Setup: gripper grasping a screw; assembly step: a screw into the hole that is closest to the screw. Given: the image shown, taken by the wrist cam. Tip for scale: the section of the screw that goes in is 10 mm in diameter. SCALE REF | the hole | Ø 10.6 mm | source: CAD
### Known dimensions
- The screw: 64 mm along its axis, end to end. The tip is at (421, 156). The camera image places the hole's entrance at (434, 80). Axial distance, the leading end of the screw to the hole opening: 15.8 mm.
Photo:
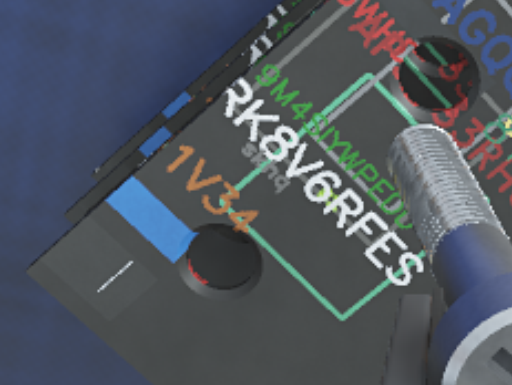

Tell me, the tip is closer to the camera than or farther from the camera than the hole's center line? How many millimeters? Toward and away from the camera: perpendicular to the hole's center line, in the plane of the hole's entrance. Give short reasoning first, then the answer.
Tip at (421, 156), hole at (434, 80)
Gap along the axis ≈ 15.8 mm
Pushed straight in, it lands at (427, 117)
Its miss has a component of 38.0 px farther from the camera
Scale that way ≈ 6.6 px/mm
Offset = 38.0 / 6.6 = 5.8 mm
Final answer: farther, 5.8 mm
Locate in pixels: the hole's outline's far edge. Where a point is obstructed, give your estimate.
(430, 114)
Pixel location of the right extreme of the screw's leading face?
(456, 159)
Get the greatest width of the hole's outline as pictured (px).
74 px
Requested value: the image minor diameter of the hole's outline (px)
70 px
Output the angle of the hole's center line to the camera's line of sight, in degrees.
18 degrees
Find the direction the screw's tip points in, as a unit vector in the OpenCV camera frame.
[-0.24, -0.46, 0.86]
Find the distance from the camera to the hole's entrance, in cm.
21.2 cm
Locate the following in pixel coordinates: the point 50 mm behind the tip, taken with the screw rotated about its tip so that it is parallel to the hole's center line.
(397, 327)
